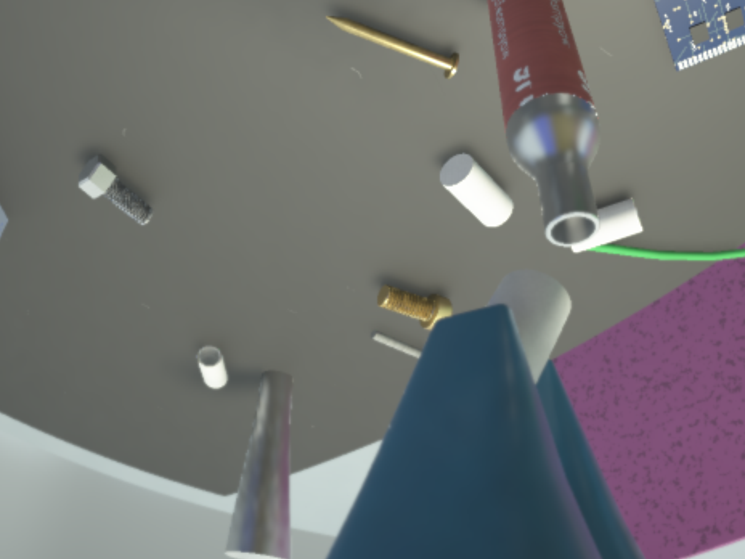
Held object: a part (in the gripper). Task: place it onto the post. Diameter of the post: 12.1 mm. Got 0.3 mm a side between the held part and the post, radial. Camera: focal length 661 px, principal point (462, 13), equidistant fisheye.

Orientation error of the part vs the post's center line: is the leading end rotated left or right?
right

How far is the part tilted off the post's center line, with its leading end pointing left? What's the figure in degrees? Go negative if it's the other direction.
-23

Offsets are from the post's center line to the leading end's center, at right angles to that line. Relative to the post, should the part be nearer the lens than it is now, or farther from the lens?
Nearer

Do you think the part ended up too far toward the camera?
No

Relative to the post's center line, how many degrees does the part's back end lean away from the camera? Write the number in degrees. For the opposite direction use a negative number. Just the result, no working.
-21

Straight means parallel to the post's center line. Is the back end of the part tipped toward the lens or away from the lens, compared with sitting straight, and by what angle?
Toward the lens, 21°
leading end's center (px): (535, 297)
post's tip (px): (573, 230)
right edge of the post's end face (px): (600, 225)
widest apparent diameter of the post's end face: 56 px
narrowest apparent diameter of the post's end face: 32 px
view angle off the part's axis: 45°
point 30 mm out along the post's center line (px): (596, 352)
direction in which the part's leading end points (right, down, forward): [0.41, -0.28, 0.87]
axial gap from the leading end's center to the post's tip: 14.0 mm
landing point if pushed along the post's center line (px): (527, 244)
